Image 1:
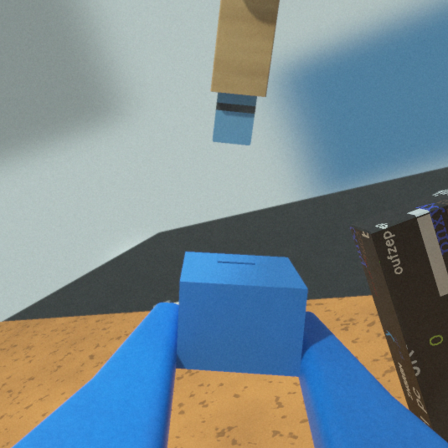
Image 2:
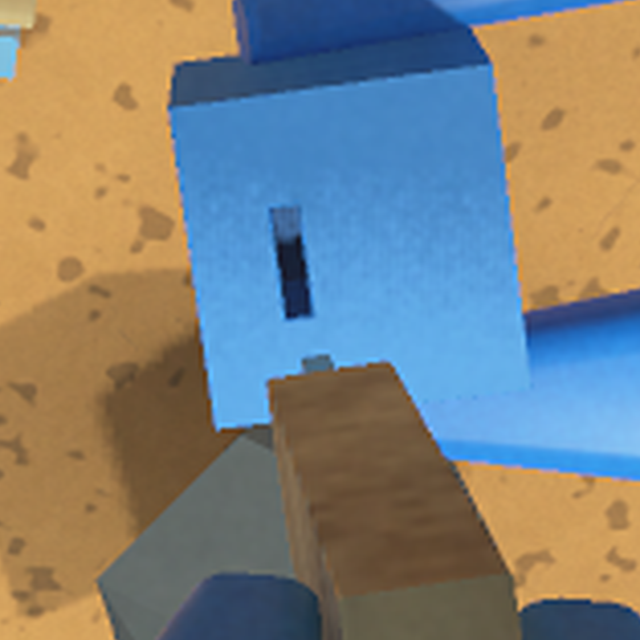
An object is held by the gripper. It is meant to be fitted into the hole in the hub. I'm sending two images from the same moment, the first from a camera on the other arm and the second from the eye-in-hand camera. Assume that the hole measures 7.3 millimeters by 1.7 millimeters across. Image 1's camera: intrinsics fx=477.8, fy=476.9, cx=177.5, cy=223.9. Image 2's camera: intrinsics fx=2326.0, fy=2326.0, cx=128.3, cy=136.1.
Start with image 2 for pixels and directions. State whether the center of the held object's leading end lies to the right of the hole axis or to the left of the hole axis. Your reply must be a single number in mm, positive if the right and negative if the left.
0.9
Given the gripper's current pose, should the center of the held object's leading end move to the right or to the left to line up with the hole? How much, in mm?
left, 0.9 mm
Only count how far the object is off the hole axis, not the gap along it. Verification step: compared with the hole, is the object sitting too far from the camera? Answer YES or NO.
YES
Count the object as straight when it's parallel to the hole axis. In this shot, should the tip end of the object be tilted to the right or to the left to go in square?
It should be tilted to the right.
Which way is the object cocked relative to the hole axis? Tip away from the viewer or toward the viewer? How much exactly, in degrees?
away, 4°
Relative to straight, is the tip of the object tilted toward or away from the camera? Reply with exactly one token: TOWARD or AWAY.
AWAY
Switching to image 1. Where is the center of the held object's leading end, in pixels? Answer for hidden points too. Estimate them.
(231, 143)
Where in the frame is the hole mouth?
(236, 262)
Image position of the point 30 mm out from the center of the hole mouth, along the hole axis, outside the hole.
(247, 105)
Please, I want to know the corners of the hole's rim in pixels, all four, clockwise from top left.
(218, 260), (255, 262), (255, 264), (218, 262)
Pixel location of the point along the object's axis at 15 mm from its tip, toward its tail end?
(241, 58)
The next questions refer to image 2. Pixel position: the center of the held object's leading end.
(323, 417)
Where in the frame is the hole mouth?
(291, 262)
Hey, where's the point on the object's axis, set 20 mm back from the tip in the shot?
(369, 531)
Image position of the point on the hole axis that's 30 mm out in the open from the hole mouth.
(305, 416)
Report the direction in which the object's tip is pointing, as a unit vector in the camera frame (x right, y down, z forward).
[-0.02, -0.14, 0.99]
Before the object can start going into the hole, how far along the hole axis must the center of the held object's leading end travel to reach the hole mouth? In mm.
23.0 mm
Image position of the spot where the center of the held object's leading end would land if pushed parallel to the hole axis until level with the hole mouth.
(309, 299)
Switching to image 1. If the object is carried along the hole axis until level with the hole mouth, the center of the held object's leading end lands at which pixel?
(223, 262)
